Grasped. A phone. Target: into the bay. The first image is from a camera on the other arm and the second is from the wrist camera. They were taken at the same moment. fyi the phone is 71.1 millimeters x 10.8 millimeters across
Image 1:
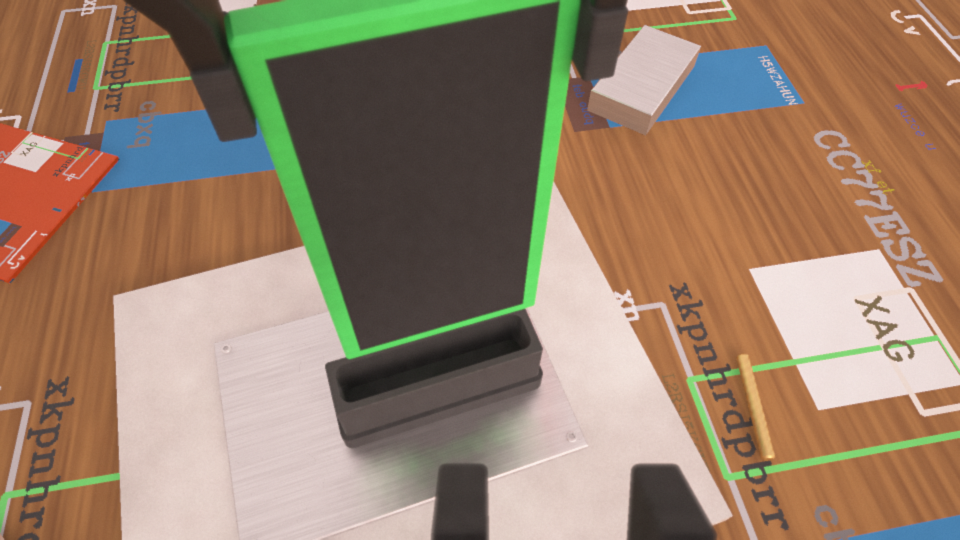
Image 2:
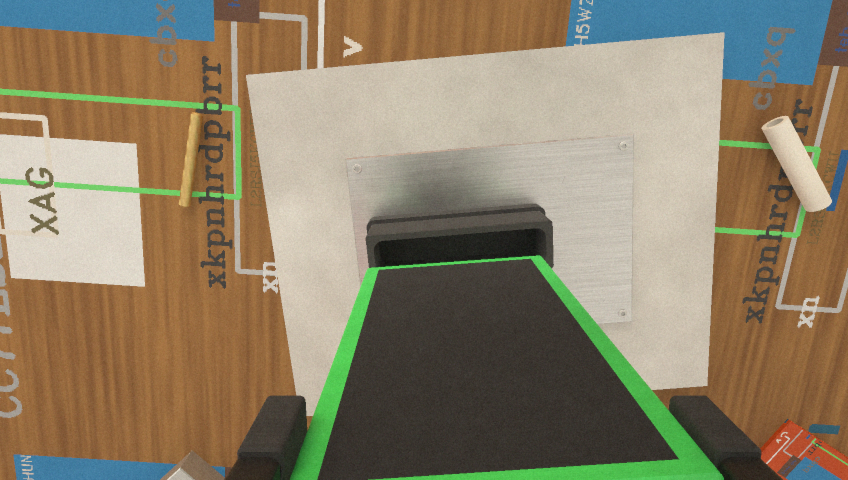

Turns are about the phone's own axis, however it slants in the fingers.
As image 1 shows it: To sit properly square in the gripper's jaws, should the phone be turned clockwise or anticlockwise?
clockwise
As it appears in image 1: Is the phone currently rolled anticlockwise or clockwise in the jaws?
anticlockwise
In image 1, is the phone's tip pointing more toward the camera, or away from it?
away
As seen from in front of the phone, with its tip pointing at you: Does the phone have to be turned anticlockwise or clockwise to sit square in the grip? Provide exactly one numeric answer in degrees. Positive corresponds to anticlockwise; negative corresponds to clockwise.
4
